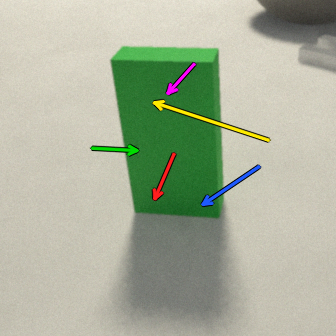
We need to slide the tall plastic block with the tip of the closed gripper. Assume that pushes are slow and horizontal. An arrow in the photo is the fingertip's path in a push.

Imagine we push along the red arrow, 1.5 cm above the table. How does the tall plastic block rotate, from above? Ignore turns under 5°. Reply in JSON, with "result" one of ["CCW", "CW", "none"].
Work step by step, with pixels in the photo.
The push goes from [174, 154] to [154, 198].
In the photo, it goes mostly down.
The center of mass is at [173, 136]. Projected to the push's height, it's at [177, 181].
The push's line passes left of the center of mass.
Pushing down, left of the center of mass, turns it counterclockwise.
Answer: {"result": "CCW"}
